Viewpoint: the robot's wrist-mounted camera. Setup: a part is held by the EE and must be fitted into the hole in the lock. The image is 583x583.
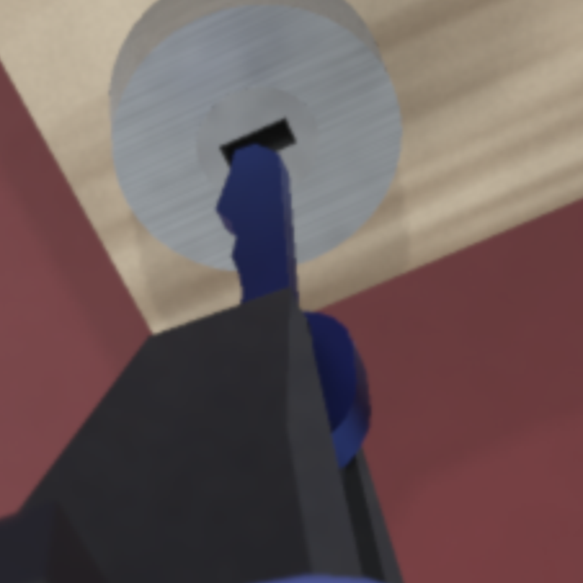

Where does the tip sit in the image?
(250, 157)

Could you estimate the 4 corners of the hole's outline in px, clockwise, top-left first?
(218, 146), (285, 117), (297, 142), (231, 171)

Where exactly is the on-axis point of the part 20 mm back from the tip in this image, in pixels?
(256, 283)

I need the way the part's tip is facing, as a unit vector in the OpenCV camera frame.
[-0.03, -0.71, 0.71]

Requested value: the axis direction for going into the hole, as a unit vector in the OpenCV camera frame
[-0.10, -0.57, 0.82]

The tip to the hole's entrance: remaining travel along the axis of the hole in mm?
7.7 mm

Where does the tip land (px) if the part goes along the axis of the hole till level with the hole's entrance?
(243, 126)

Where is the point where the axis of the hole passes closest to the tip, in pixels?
(265, 176)

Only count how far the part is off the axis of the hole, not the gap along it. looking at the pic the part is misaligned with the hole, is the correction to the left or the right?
to the right

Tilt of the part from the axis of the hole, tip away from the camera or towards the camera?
towards

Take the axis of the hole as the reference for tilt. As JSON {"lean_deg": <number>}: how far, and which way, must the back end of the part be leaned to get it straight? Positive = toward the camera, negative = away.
{"lean_deg": 9.6}

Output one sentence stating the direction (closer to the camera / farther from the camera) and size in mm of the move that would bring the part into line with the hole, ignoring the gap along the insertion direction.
Move it 2.5 mm farther from the camera.

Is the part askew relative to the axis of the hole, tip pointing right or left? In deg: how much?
right, 5.5 deg
